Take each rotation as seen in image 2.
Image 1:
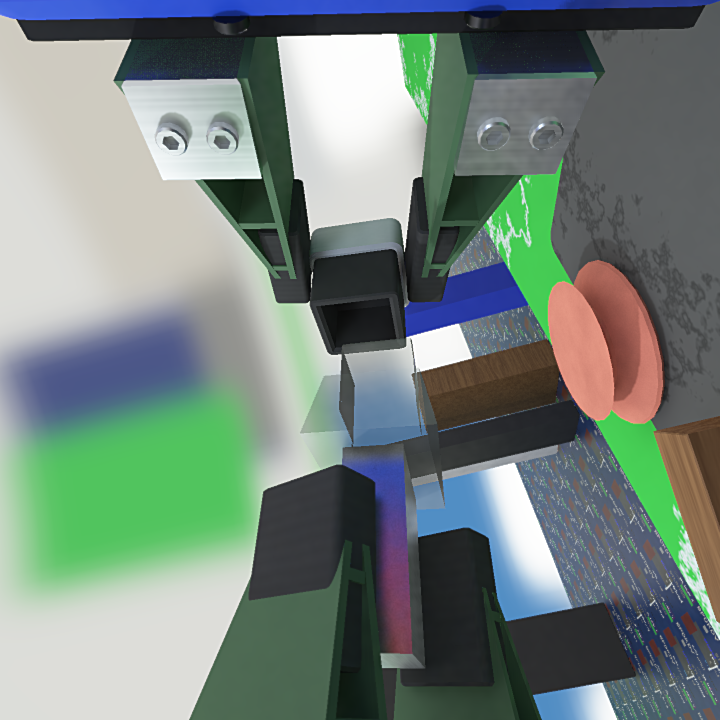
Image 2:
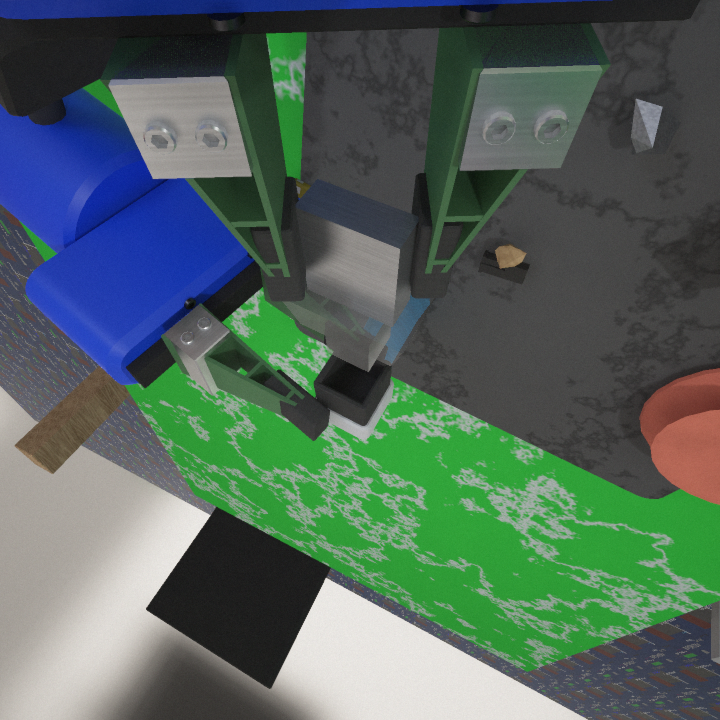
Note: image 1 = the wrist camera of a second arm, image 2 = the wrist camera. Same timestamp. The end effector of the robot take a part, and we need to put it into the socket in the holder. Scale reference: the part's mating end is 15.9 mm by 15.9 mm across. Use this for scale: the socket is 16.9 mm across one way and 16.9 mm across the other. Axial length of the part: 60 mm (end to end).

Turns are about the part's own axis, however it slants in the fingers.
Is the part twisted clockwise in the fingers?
Yes
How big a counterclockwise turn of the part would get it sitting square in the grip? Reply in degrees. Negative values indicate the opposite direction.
30.0
